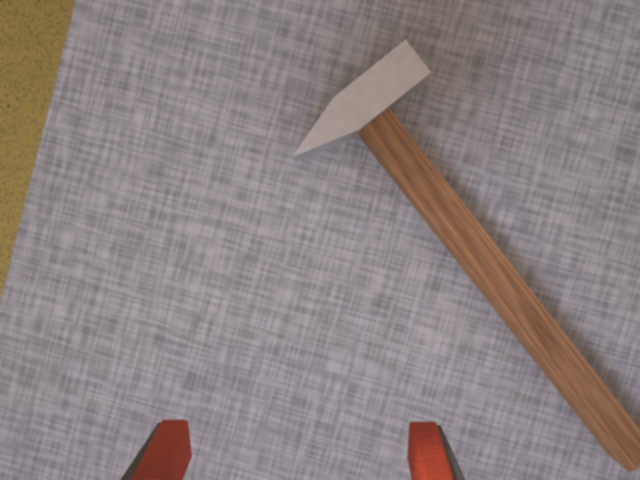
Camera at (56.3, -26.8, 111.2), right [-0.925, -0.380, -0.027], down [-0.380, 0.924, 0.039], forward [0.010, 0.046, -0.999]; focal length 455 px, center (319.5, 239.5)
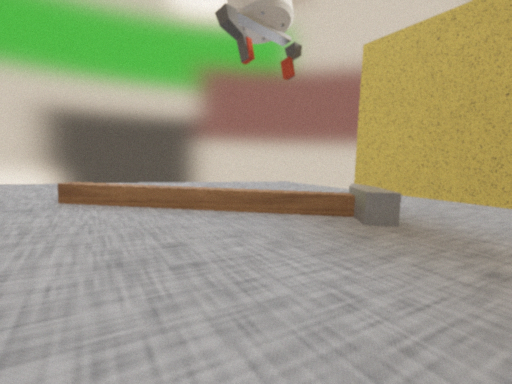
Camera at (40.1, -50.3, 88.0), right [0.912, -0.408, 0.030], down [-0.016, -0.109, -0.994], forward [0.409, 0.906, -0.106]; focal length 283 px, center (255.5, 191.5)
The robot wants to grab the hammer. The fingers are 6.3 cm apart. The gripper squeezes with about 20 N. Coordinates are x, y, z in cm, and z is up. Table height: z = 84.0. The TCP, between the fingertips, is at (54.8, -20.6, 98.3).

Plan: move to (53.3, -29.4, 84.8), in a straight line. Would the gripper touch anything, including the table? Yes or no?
Yes

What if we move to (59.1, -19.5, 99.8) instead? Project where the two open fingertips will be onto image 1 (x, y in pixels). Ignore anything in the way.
(6, 439) and (246, 441)

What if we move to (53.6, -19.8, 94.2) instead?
(245, 419) and (410, 420)

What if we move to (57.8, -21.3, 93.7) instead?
(163, 338) and (324, 339)

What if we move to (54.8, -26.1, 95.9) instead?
(271, 259) and (458, 258)
